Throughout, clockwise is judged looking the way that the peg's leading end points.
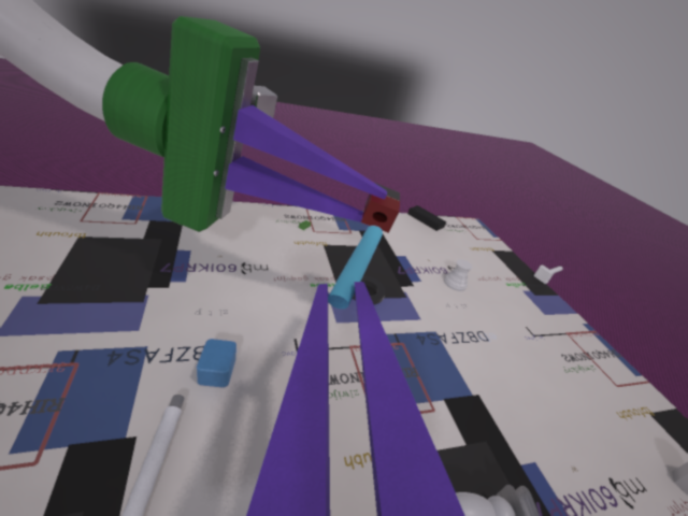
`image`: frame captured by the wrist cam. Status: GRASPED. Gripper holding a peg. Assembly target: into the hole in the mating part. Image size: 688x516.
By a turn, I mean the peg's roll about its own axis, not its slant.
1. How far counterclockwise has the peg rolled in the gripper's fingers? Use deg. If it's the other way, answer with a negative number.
-13

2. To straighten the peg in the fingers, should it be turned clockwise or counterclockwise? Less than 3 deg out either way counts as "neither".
counterclockwise
